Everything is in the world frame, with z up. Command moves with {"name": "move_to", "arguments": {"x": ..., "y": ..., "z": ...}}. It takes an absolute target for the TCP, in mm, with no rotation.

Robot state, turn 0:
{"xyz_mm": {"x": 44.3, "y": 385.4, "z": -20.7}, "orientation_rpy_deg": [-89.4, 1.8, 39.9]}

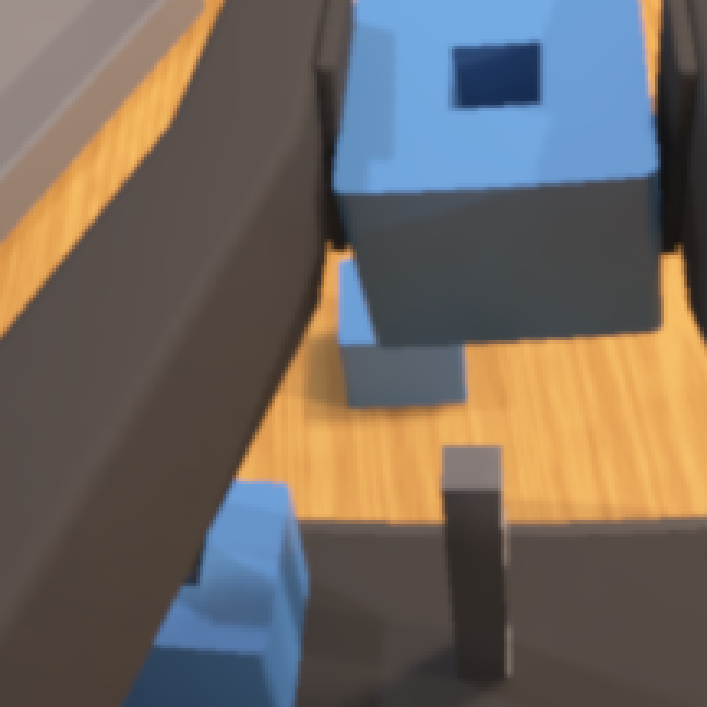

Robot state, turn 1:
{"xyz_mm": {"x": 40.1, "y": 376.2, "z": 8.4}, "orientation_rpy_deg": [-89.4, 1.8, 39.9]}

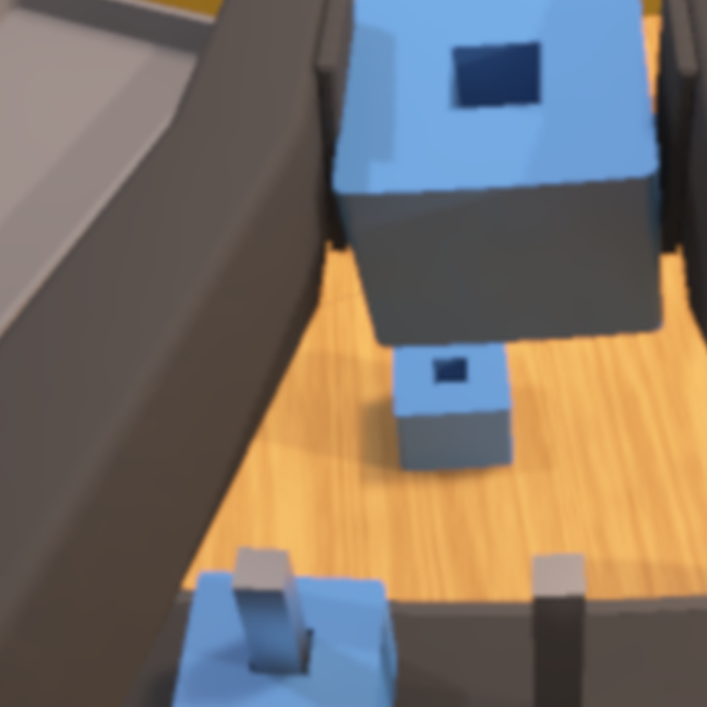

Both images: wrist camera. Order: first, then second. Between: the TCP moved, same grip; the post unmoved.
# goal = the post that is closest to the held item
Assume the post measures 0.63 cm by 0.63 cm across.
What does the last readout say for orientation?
[-89.4, 1.8, 39.9]

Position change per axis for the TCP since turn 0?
{"x": -4.2, "y": -9.2, "z": 29.1}
